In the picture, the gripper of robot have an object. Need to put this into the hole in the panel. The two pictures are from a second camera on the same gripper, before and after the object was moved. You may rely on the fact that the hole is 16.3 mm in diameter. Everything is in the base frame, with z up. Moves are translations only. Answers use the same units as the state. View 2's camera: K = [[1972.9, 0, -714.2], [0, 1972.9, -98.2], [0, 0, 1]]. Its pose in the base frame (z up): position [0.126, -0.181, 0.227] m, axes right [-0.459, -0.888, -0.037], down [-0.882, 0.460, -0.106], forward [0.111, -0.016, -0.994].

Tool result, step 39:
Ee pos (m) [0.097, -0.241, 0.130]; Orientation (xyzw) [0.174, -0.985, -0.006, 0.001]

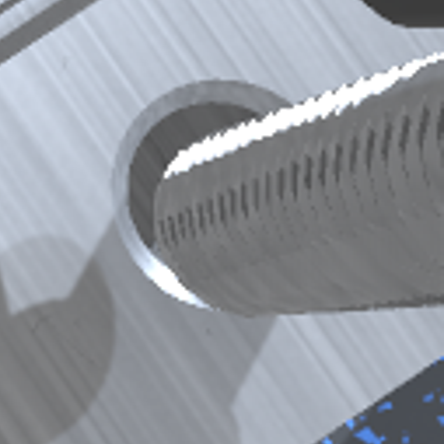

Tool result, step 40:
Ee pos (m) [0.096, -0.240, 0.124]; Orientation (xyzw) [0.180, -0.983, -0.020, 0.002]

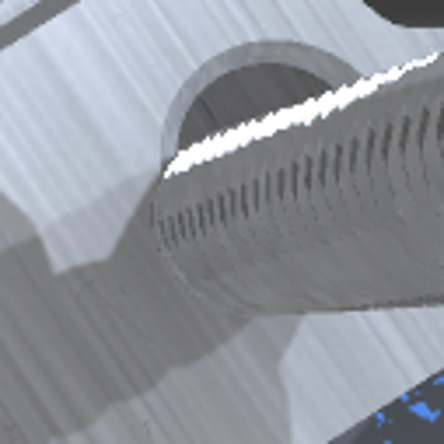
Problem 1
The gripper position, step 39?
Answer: [0.097, -0.241, 0.130]
